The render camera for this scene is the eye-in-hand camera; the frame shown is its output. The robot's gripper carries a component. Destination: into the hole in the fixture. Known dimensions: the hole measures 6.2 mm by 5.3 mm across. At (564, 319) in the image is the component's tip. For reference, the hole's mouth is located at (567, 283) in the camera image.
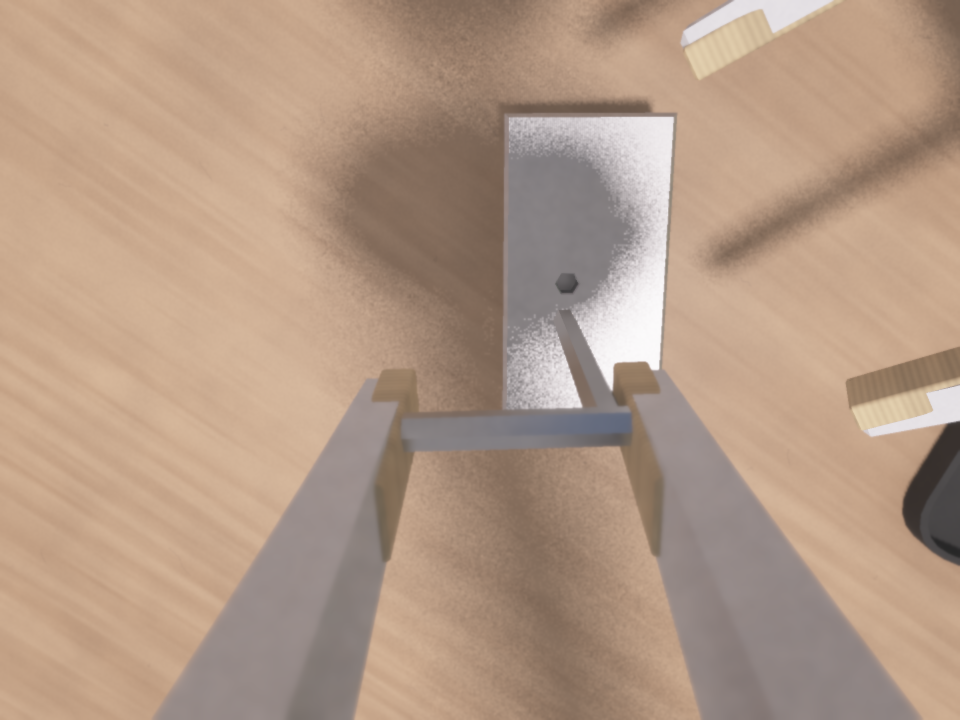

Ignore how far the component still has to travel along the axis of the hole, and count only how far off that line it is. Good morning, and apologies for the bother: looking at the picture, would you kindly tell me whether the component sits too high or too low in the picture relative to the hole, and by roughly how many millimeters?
Too low, by 6.1 mm
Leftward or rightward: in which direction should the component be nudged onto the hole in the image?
Rightward
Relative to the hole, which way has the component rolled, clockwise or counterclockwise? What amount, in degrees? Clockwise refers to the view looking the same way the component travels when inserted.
2° counterclockwise
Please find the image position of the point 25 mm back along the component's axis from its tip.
(573, 340)
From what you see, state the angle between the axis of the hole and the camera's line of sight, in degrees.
9
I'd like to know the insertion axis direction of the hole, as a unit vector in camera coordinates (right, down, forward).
[0.04, -0.24, 0.97]
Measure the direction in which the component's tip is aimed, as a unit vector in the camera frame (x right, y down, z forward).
[0.04, -0.24, 0.97]
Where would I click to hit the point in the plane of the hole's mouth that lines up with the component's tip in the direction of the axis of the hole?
(558, 305)
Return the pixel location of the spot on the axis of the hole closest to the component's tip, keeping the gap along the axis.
(574, 295)
